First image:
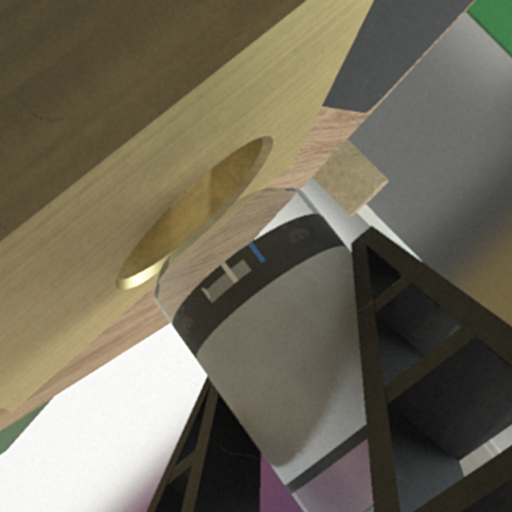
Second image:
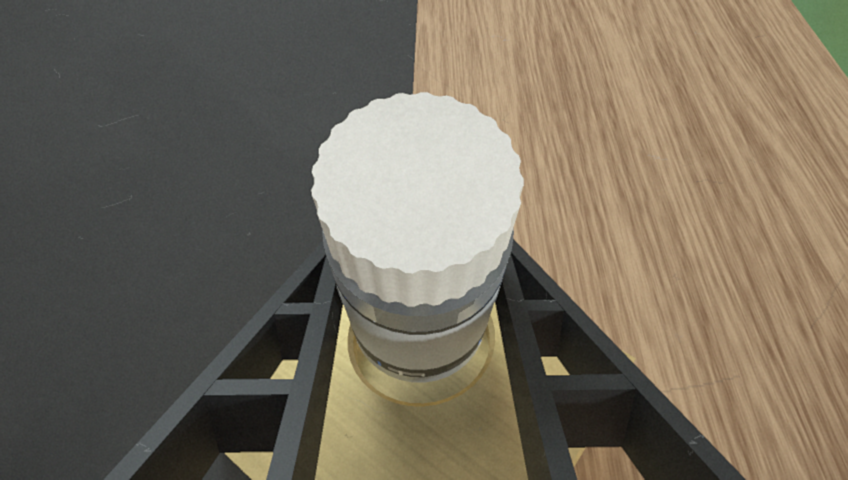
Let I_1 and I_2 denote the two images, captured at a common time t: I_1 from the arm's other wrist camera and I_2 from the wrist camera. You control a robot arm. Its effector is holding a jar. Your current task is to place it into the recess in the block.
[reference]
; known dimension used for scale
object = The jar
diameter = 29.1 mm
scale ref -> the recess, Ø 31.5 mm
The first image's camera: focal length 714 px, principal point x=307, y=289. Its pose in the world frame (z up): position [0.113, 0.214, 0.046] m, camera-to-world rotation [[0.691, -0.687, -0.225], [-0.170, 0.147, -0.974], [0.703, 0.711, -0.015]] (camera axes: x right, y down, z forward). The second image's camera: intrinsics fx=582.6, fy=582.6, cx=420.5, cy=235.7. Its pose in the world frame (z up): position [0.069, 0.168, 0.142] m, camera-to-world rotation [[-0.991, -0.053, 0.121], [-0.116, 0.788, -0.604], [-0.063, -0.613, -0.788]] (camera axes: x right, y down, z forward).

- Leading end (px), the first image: x=224, y=239
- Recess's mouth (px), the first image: x=197, y=214
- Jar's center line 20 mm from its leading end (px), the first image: x=299, y=339
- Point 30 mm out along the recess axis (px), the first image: x=330, y=350
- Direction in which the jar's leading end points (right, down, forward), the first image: [-0.60, -0.78, 0.18]
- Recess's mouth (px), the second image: x=420, y=334
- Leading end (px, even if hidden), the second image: x=419, y=318
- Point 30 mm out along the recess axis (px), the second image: x=410, y=258
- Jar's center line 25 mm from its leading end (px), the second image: x=418, y=275
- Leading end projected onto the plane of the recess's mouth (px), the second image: x=420, y=331
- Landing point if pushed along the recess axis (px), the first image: x=199, y=214
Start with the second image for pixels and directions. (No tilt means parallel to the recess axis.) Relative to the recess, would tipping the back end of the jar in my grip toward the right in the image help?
No
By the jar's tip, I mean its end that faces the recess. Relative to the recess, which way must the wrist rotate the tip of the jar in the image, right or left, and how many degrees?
Right, 2.1 degrees
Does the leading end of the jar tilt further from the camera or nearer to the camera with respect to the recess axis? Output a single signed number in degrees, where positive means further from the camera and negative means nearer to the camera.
11.9
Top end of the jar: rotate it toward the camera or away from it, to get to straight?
Away
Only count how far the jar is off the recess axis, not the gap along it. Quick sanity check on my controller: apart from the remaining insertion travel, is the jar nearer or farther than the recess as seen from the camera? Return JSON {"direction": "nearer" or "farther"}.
{"direction": "farther"}
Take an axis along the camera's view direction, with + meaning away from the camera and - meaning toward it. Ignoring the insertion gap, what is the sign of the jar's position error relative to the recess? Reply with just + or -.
+
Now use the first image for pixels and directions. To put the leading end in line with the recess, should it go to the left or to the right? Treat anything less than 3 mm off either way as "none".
none
